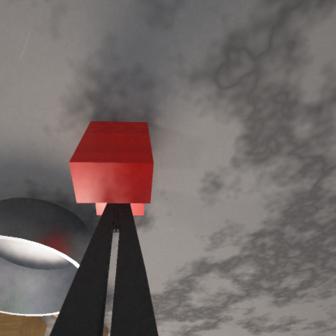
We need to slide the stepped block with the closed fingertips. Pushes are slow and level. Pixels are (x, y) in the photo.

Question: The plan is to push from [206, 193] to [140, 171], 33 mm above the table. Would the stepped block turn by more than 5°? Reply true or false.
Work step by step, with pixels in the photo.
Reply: In the photo, it goes mostly left.
The center of mass is at [118, 168]. Projected to the push's height, it's at [116, 181].
The push's line passes above the center of mass.
Pushing left, above the center of mass, turns it counterclockwise.
Answer: true
